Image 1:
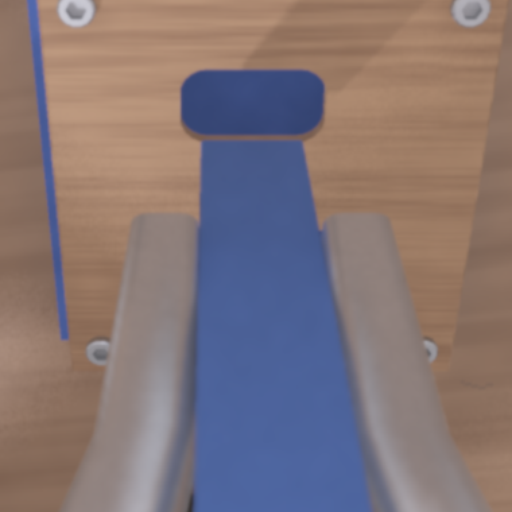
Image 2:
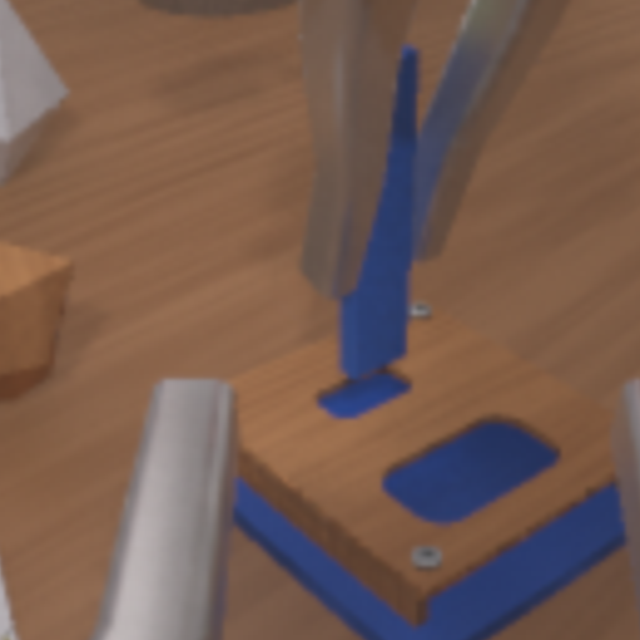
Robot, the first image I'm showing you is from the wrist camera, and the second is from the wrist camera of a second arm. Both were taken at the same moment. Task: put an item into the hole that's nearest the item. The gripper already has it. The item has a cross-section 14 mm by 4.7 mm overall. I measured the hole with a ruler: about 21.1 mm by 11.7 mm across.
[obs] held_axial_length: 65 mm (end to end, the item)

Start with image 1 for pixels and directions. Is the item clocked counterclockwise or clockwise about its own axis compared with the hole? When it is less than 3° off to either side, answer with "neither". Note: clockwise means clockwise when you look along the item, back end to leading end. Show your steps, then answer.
Across its leading end, its midline runs from (204, 152) to (298, 152)
Matched to the hole, that would run from (204, 152) to (298, 152)
So it's rolled about 0°
Final answer: neither
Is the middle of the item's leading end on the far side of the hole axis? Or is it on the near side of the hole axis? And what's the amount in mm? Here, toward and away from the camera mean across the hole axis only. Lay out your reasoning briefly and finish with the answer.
Image 1: leading end at (251, 152), hole at (252, 106)
Image 2: leading end at (373, 365), hole at (364, 391)
Let g be the gap along the axis, d the offset away from image 1's camera, and s the offset to the right in image 1
s ≈ -0.8 mm
In image 1 it looks 6.4 mm out along the axis: 0.44 g + 0.9 d + 0.01 s = 6.4
In image 2 it looks 5.3 mm out along the axis: 0.81 g - 0.4 d + 0.42 s = 5.3
Solving: g = 8.4 mm, d = 3.0 mm
Final answer: 3.0 mm to the far side
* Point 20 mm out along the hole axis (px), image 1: (259, 176)
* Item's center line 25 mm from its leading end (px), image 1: (260, 258)
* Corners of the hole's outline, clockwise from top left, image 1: (179, 69), (328, 69), (323, 142), (180, 142)
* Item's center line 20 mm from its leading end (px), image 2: (375, 278)
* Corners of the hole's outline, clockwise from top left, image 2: (306, 396), (384, 360), (421, 385), (342, 423)
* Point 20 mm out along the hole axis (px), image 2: (366, 308)
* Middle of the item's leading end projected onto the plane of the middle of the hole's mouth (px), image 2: (372, 398)
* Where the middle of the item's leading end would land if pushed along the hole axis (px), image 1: (249, 125)
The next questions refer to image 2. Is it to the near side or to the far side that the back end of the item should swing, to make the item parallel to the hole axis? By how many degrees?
0°
